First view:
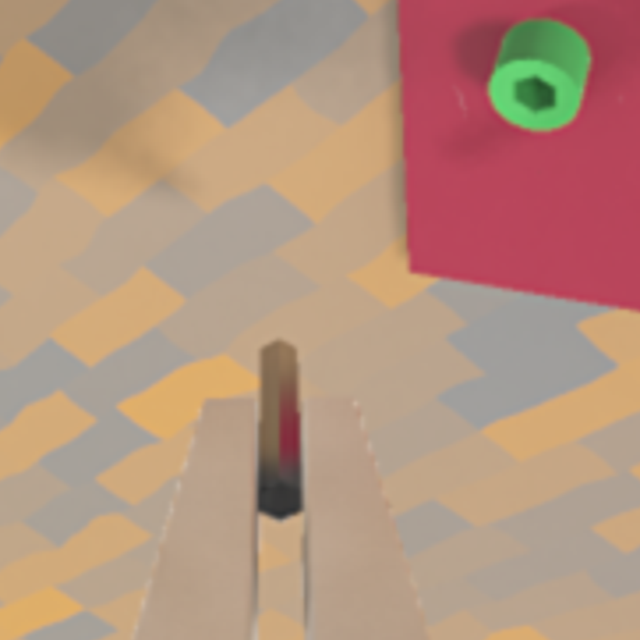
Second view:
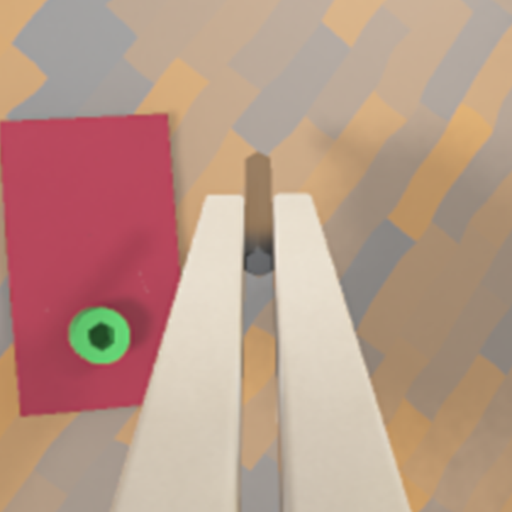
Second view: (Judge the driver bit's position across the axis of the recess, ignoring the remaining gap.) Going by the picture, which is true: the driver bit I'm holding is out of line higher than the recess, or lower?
higher

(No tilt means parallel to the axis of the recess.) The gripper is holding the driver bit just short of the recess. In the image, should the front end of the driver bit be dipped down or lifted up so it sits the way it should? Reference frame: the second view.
down

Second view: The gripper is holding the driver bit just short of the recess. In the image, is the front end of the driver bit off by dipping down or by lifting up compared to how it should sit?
up

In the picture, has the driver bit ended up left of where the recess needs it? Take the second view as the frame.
No

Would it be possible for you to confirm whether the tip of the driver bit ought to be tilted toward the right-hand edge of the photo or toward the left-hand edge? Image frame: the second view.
It ought to be tilted toward the left-hand edge.

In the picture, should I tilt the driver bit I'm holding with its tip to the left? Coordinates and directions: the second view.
Yes
